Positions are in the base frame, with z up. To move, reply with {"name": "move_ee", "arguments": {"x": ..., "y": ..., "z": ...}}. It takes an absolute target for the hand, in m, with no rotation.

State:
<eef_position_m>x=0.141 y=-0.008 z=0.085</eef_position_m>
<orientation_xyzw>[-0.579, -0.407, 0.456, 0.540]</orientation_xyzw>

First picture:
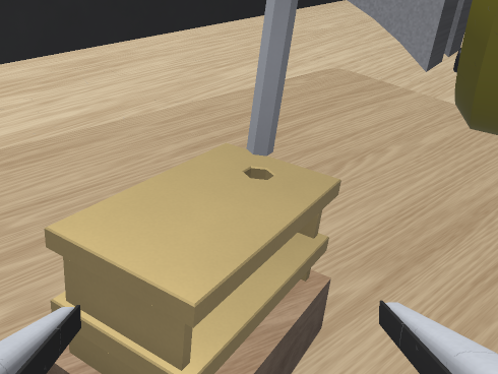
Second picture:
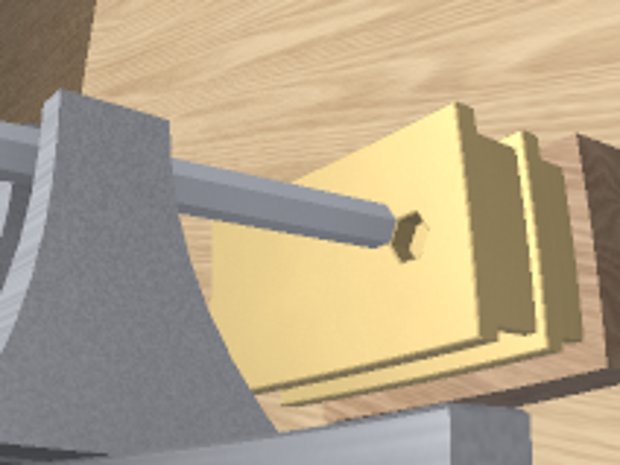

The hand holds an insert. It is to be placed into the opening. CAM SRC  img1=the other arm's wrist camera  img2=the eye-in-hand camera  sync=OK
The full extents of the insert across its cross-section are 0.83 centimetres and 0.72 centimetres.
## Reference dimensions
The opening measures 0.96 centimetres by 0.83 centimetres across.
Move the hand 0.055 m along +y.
{"name": "move_ee", "arguments": {"x": 0.141, "y": 0.047, "z": 0.085}}

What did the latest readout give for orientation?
[-0.579, -0.407, 0.456, 0.540]
